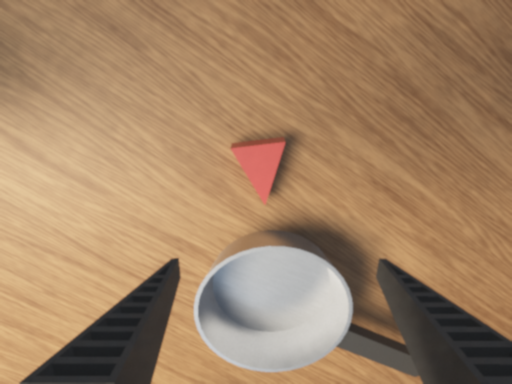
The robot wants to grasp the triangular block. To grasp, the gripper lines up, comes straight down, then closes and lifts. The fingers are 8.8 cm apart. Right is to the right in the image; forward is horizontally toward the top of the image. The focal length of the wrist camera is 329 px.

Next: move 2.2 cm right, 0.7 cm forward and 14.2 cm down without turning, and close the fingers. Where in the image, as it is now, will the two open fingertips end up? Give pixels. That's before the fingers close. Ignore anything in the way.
(242, 160) and (347, 161)

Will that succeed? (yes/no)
no
